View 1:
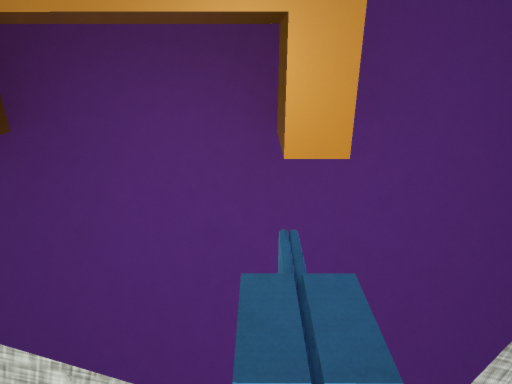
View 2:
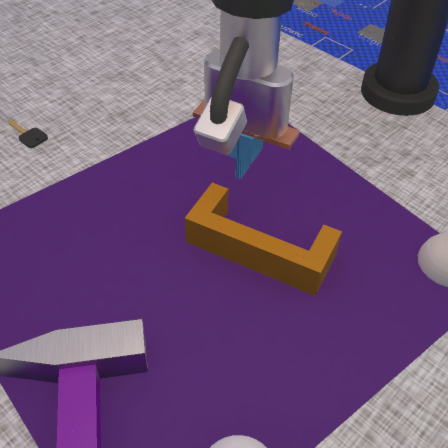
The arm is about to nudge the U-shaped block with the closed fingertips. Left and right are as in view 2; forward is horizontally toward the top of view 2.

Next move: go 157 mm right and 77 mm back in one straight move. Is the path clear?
Yes.
